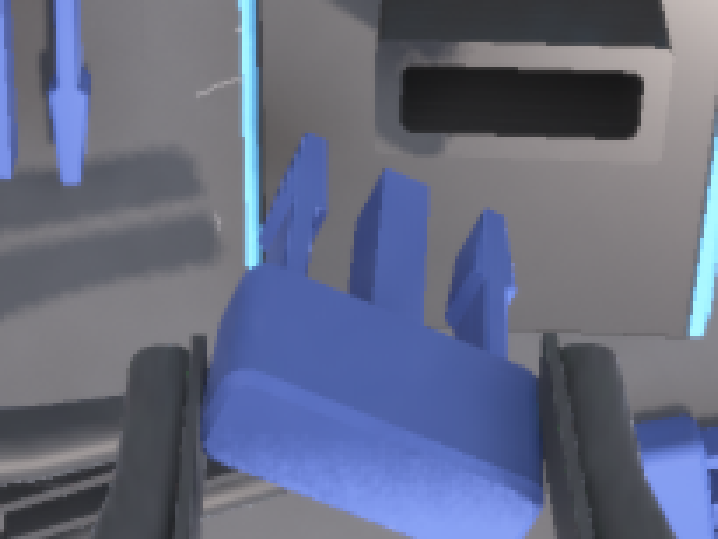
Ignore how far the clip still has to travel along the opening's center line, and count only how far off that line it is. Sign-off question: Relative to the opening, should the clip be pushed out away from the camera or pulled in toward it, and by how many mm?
In toward the camera, 3.6 mm
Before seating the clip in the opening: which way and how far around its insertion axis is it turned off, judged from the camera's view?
clockwise 23.7°
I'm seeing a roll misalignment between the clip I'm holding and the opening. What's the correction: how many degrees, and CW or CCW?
23.7° CCW
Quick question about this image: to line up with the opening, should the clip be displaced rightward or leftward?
It should be displaced rightward.
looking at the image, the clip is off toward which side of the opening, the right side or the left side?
the left side
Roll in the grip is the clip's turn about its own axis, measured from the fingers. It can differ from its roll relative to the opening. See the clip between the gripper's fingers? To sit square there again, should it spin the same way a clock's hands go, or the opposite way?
It should spin the opposite way to a clock's hands, by 23.8°.
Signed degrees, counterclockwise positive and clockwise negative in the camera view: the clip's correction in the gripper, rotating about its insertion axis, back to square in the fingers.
23.8°
